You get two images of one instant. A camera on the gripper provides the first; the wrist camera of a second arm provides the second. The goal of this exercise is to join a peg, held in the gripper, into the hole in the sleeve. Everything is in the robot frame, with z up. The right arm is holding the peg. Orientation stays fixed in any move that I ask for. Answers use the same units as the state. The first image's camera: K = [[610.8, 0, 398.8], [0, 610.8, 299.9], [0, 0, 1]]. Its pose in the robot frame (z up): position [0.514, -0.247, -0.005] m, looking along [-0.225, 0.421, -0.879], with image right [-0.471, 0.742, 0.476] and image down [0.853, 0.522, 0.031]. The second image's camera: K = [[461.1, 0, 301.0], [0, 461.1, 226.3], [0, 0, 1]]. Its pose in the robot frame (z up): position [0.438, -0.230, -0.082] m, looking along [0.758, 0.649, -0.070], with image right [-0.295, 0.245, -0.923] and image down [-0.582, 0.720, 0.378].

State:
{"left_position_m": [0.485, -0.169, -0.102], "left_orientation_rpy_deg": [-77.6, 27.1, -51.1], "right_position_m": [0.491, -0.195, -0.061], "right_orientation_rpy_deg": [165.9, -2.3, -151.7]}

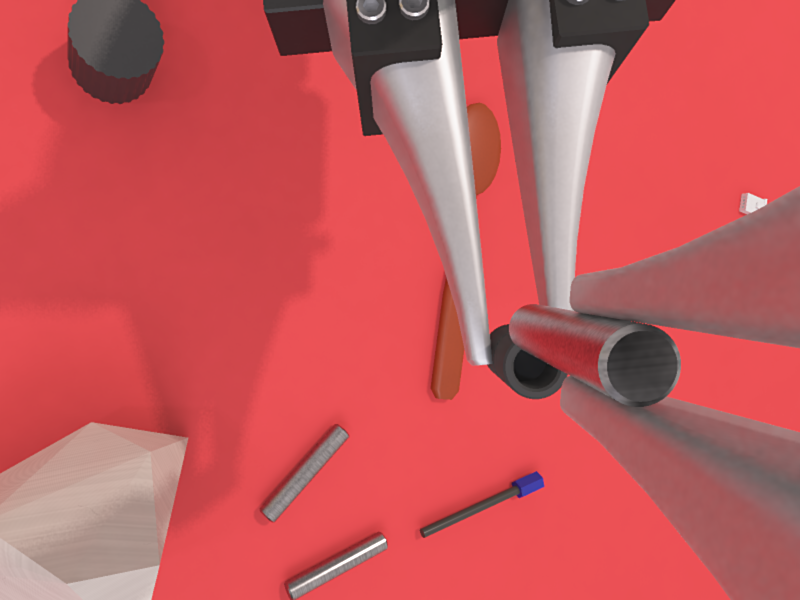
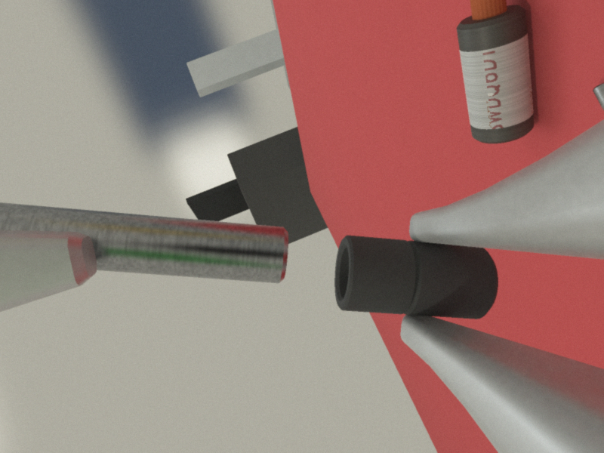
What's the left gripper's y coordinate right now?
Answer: -0.169 m
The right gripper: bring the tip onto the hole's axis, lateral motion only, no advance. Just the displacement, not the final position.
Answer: [0.005, 0.007, 0.001]
